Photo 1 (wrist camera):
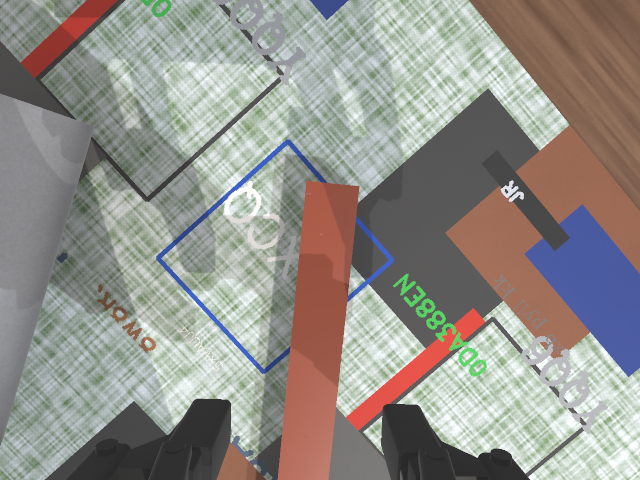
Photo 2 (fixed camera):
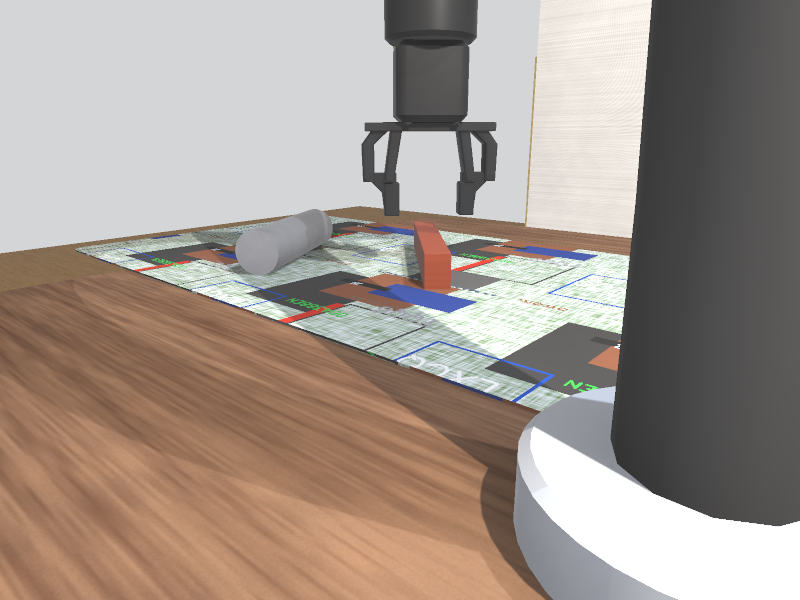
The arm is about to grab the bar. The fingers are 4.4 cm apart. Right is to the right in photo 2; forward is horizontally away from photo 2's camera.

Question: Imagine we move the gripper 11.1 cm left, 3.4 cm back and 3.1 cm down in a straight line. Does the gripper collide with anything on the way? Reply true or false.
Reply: true
